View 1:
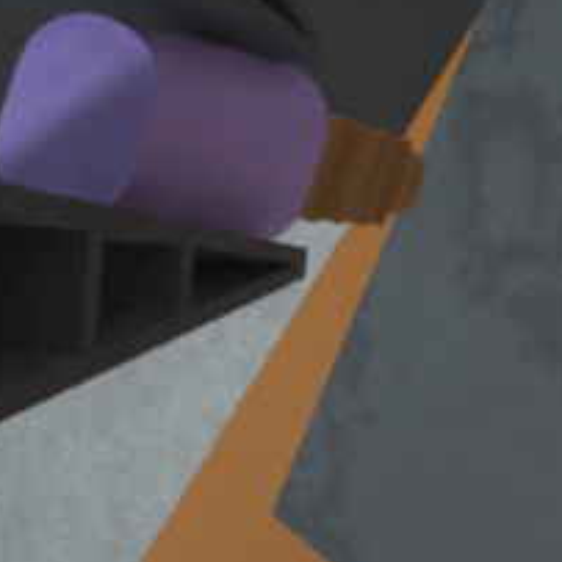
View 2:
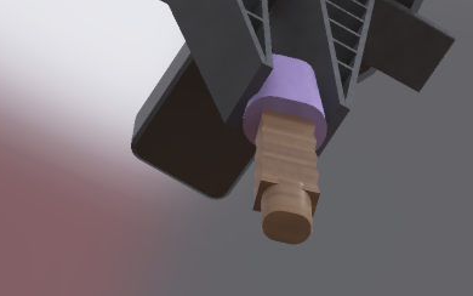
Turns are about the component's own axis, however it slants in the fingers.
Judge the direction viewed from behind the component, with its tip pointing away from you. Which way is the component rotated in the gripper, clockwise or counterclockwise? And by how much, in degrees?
Clockwise, 17°
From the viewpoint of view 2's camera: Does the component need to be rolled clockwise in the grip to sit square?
Yes
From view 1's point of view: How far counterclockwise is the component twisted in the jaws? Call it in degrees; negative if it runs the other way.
-17
